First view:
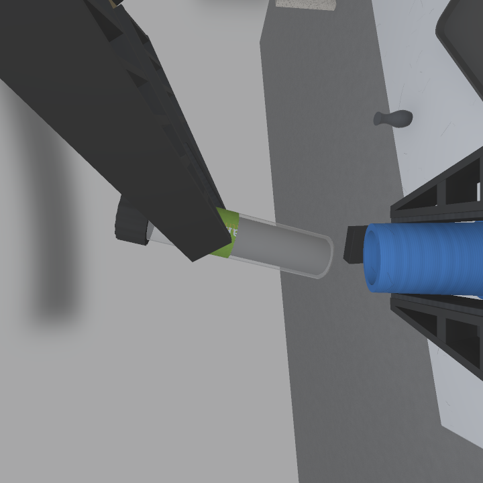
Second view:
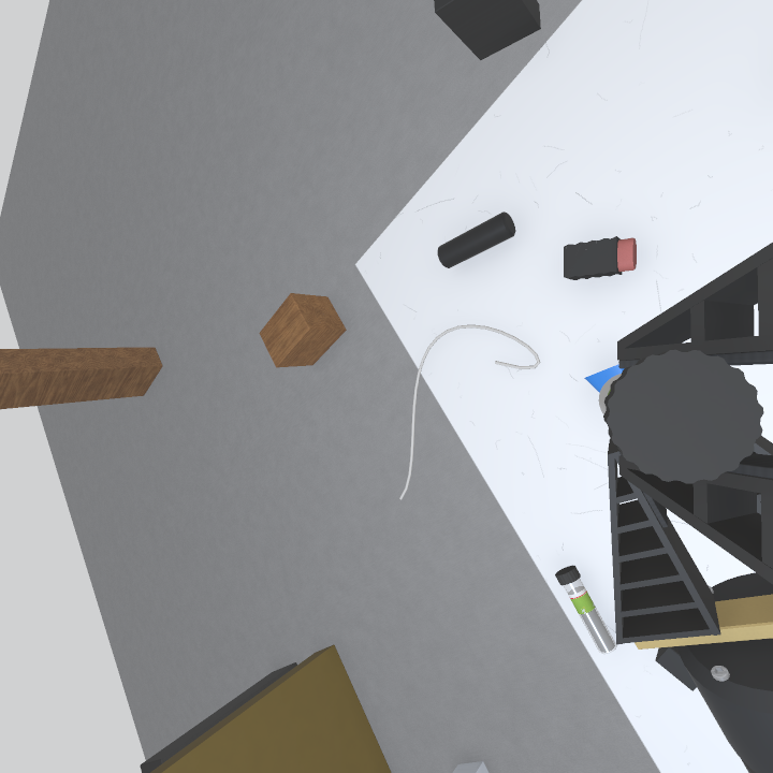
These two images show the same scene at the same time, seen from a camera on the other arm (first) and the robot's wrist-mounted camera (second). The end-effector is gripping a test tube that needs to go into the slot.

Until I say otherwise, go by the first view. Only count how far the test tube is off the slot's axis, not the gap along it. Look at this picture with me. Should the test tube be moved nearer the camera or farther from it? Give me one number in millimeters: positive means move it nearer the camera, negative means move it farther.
+8.7 mm
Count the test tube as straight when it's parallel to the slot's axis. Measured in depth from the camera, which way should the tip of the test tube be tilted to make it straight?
Toward the camera
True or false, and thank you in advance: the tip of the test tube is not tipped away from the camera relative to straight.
False
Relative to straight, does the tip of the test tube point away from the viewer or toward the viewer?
away
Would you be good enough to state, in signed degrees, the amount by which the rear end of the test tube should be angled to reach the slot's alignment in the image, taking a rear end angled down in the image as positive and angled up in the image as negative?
+12°
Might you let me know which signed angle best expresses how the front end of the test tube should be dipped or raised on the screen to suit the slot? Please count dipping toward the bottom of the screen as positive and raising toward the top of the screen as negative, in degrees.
-12°
